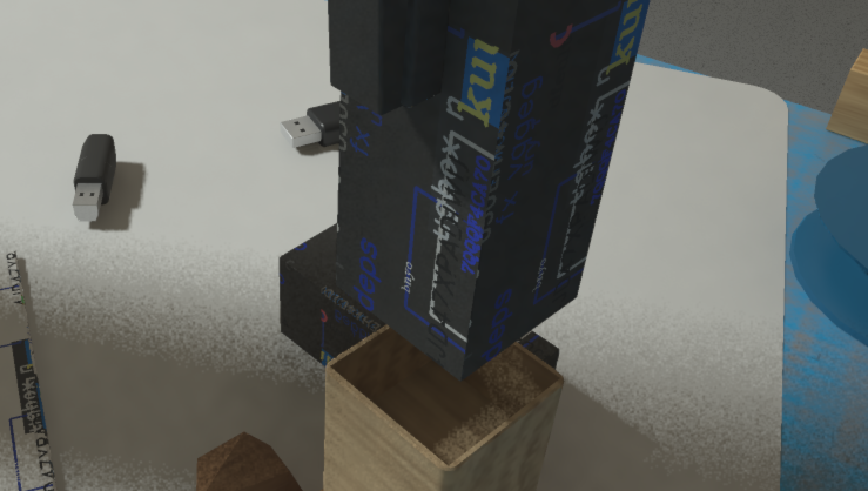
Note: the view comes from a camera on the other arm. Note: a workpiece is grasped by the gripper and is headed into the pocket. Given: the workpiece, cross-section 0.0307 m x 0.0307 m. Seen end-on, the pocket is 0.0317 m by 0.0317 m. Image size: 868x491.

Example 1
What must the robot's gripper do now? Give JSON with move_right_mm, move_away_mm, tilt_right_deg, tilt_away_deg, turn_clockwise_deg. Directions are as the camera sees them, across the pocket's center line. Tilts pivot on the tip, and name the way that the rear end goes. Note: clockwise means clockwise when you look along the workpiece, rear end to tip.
{"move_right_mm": 0.0, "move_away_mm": 0.0, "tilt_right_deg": 0, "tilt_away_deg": 0, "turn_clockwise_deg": 0}
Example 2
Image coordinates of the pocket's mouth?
(445, 372)
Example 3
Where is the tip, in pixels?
(456, 294)
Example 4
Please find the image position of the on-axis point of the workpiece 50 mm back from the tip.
(489, 45)
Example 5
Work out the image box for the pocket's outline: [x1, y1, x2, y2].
[329, 293, 560, 466]
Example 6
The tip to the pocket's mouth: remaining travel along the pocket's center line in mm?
20.9 mm
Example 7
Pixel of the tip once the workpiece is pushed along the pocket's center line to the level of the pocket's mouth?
(445, 372)
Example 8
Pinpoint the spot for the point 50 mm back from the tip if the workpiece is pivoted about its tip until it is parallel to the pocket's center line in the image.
(490, 46)
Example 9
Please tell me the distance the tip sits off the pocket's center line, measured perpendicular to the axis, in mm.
0.0 mm
